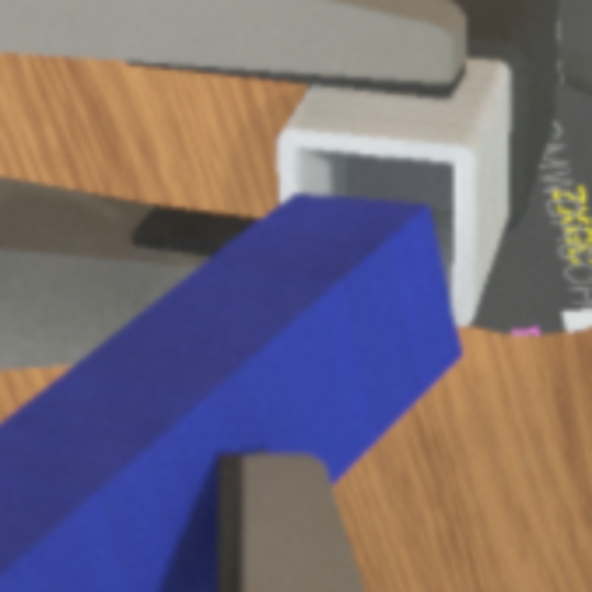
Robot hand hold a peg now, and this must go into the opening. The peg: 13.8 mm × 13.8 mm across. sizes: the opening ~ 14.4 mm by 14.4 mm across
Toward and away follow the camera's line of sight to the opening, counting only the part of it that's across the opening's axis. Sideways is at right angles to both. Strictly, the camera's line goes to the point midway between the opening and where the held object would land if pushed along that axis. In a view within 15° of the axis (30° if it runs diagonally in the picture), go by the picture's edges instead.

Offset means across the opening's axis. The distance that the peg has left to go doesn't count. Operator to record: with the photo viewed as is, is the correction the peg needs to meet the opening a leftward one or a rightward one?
Leftward

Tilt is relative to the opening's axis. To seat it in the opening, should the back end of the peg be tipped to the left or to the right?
right

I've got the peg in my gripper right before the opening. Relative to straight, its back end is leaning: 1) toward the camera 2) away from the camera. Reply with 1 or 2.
2

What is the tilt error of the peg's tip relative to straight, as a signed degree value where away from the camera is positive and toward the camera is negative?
-13°

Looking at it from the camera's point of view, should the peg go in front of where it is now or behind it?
behind

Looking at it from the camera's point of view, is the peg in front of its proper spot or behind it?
front

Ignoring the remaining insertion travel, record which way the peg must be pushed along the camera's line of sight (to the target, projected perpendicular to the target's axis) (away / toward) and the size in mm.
Away, 4 mm

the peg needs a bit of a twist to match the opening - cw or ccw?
cw

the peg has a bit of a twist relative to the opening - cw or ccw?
ccw
